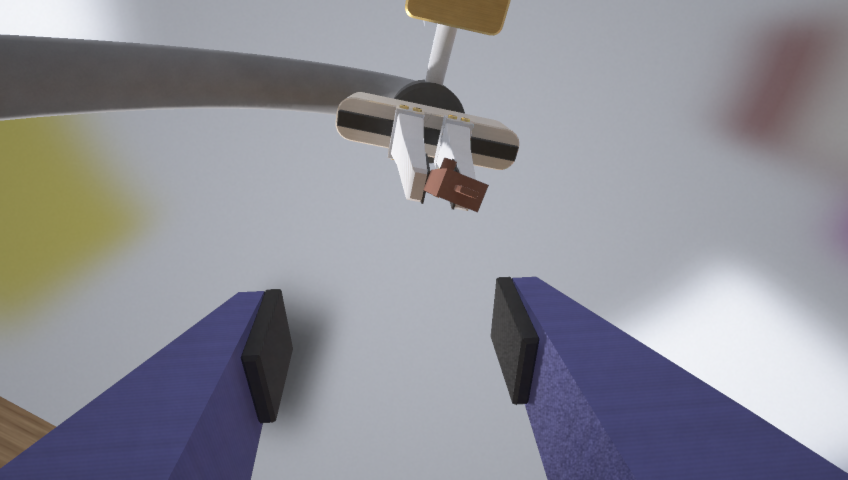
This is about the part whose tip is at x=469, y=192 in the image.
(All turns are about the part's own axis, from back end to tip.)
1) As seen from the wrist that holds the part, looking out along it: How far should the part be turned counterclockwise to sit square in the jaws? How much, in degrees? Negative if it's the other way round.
-10
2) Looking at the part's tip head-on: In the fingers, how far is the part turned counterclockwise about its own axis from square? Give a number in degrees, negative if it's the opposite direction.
-10
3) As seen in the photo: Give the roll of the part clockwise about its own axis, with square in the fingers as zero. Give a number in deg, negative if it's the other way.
+10
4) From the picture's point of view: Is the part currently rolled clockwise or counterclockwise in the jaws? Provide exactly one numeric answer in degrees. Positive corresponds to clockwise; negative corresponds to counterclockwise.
+10
